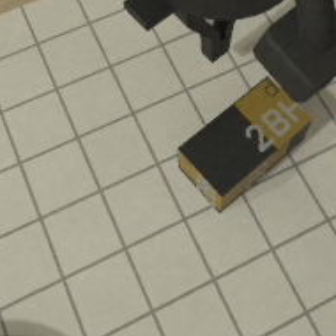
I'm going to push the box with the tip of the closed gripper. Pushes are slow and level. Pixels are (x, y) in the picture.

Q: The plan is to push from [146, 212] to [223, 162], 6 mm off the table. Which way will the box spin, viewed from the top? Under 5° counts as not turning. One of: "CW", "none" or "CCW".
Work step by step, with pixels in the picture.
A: In the picture, it goes mostly right.
The center of mass is at [243, 143]. Projected to the push's height, it's at [242, 149].
The push's line passes through the center of mass.
Pushing right, through the center of mass, slides it with almost no turn.
Answer: none
